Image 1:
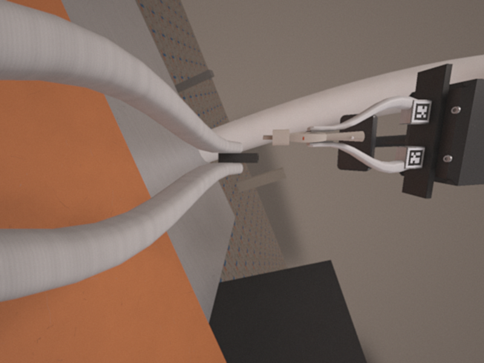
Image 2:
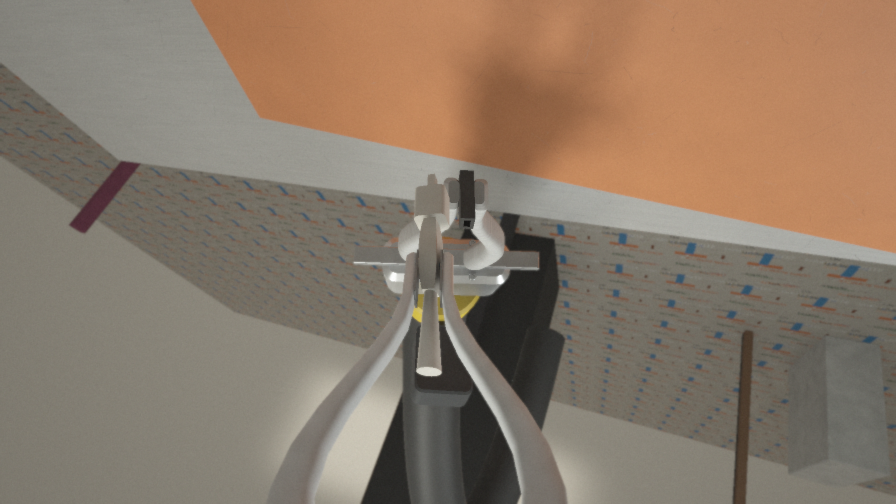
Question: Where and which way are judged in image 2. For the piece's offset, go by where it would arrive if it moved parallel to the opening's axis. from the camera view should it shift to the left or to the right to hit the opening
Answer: to the right
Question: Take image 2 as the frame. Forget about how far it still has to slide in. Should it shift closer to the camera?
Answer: No
